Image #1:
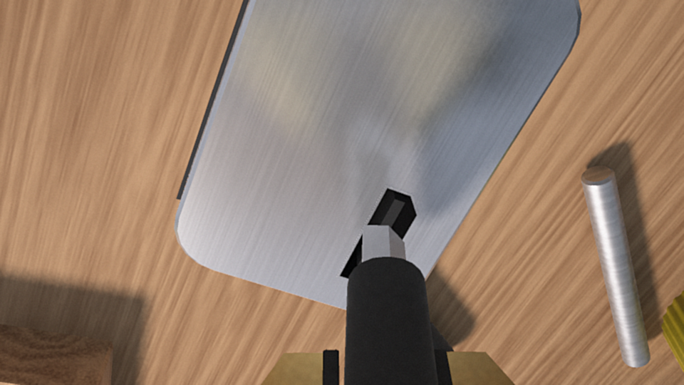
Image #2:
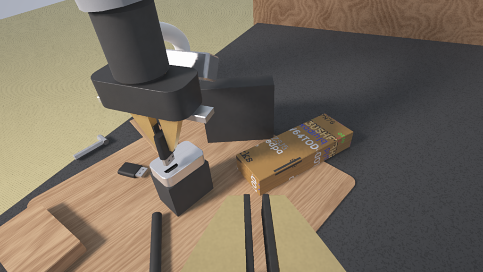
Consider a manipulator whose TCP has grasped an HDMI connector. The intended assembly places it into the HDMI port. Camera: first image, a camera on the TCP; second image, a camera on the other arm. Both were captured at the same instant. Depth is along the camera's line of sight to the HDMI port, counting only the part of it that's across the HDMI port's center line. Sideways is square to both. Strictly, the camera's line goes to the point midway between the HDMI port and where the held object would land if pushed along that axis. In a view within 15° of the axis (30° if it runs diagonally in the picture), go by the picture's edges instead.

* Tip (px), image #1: (381, 277)
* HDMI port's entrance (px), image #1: (380, 239)
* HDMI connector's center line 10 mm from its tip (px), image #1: (384, 338)
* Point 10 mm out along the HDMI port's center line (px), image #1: (386, 295)
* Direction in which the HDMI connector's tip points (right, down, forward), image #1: [0.03, -0.49, 0.87]
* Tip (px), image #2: (170, 161)
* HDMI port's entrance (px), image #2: (171, 168)
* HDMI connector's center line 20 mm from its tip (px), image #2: (165, 144)
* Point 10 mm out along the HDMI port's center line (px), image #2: (169, 161)
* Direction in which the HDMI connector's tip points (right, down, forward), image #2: [0.08, 0.82, 0.56]
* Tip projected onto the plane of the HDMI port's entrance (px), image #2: (171, 167)
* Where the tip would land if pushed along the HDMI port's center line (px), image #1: (377, 232)
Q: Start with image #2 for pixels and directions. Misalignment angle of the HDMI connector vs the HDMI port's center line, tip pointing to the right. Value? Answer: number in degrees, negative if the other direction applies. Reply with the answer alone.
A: -1
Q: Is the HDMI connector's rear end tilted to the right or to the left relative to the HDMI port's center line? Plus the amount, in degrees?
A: Right, 1°
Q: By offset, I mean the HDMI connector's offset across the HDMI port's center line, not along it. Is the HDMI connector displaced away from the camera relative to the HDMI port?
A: Yes
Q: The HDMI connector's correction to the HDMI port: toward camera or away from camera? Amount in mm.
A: Toward camera, 1.1 mm.
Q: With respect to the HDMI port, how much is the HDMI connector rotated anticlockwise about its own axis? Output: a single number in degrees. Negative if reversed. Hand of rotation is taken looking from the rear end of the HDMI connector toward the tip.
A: +22
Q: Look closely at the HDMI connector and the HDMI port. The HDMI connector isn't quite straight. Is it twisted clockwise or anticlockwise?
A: anticlockwise
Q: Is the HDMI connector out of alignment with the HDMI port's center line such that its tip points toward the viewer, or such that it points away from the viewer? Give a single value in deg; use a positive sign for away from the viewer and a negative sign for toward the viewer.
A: -5
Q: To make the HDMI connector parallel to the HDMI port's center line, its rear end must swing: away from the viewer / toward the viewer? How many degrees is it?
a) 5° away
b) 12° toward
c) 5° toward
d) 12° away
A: c
